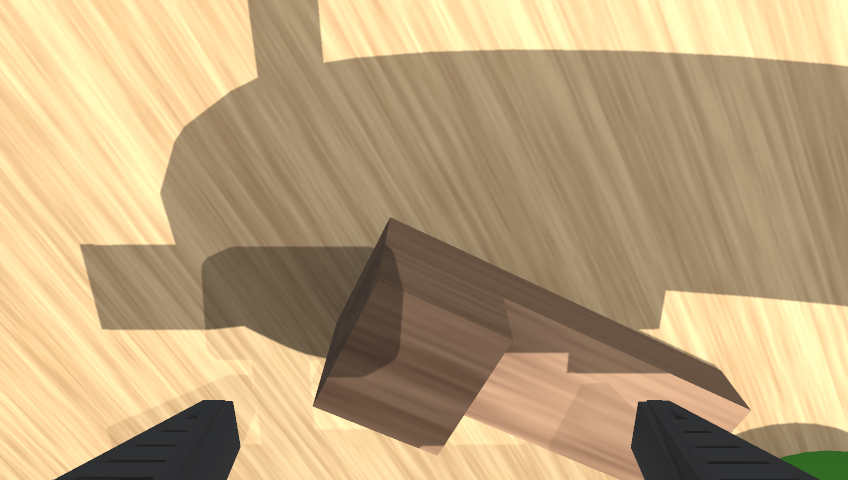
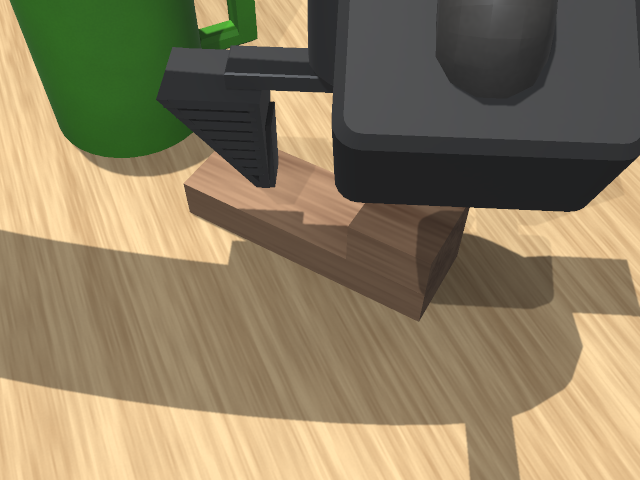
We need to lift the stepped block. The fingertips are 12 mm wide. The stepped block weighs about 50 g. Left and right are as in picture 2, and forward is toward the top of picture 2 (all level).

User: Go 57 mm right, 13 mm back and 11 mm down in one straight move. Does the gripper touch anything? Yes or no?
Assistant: Yes
